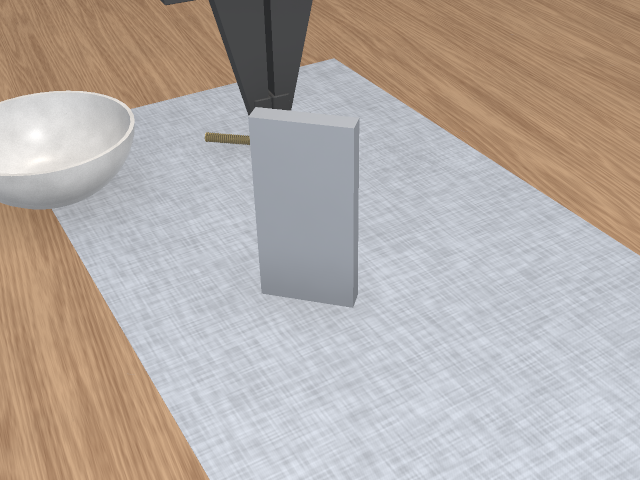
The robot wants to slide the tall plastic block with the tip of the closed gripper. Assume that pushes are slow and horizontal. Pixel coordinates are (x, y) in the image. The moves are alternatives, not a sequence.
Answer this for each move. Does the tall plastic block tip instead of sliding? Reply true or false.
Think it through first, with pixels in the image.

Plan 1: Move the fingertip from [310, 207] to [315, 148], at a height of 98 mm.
Center of mass: [306, 212]
The push is 98 mm up, and the edge of the base is 7 mm past the center of mass.
Tipping takes table friction over about 0.1, and most tables have more.
Answer: true

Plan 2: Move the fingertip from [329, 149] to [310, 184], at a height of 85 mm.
Center of mass: [306, 212]
The push is 85 mm up, and the edge of the base is 7 mm past the center of mass.
Tipping takes table friction over about 0.1, and most tables have more.
Answer: true
